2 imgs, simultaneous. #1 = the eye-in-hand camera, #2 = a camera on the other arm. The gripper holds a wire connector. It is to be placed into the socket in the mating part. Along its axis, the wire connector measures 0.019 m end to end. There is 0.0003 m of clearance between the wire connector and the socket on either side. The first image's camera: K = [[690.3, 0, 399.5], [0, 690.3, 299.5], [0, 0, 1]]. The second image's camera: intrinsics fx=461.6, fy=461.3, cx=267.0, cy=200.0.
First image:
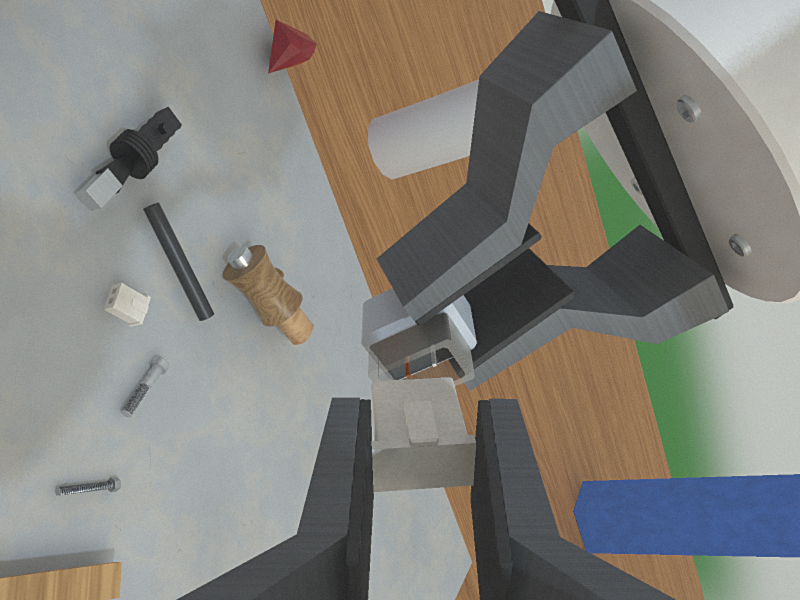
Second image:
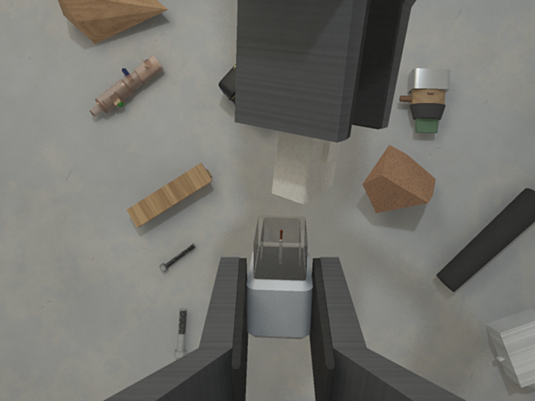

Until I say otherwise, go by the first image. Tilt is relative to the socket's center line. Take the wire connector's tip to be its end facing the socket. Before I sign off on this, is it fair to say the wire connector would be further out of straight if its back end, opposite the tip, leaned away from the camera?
No

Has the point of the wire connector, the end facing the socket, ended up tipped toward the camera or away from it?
Away from it

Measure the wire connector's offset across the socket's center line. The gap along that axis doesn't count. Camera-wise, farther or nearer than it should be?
Nearer

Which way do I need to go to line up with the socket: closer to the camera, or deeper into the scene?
Deeper into the scene.

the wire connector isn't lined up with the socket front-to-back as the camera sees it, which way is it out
forward, toward the camera

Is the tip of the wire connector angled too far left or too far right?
Too far left

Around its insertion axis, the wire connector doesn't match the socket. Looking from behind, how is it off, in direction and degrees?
Clockwise by 29°

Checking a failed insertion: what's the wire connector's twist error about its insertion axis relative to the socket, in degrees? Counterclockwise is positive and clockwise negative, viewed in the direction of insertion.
-29°

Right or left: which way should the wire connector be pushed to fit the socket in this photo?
It should be pushed to the right.

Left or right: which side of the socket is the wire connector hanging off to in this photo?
left
